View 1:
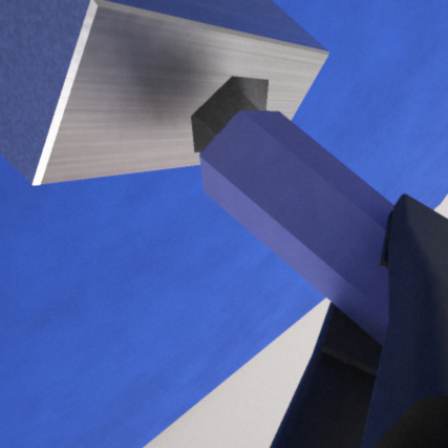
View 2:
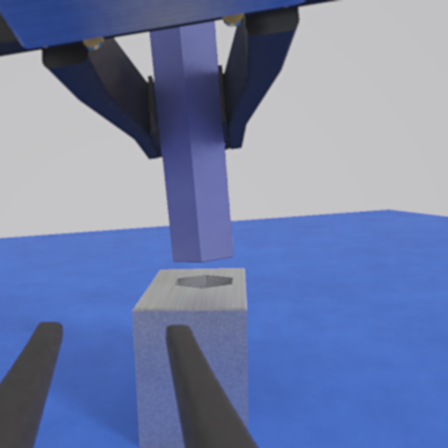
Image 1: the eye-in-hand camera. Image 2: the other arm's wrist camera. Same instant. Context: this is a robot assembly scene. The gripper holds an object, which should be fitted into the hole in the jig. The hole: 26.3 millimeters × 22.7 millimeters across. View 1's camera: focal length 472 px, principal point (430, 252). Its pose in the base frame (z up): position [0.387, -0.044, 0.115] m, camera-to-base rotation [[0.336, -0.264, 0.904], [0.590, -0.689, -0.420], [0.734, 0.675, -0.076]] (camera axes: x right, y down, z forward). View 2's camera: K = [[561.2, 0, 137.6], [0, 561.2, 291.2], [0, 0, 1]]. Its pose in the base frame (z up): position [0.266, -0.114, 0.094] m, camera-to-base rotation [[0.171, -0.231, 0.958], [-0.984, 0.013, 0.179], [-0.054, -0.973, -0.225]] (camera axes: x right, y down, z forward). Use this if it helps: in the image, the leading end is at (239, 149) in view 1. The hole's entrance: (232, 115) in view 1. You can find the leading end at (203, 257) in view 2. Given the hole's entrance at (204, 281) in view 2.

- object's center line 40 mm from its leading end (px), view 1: (367, 256)
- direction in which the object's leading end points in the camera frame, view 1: [-0.77, -0.63, 0.10]
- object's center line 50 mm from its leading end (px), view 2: (191, 122)
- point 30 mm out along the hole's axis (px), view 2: (201, 206)
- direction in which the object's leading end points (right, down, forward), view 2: [0.12, 0.97, 0.22]
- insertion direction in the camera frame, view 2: [0.05, 0.97, 0.23]
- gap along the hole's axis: 11 mm
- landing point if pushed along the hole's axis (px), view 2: (204, 285)
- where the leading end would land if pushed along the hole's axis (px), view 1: (206, 118)
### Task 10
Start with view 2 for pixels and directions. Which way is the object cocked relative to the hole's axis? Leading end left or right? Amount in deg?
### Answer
right, 4 degrees
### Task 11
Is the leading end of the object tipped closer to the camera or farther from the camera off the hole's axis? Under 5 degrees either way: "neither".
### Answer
neither
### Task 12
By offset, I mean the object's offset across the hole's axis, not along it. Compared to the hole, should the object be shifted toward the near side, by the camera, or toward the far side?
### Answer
Toward the far side, 8 mm.
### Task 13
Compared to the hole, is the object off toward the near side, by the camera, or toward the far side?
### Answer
Toward the near side, 8 mm.
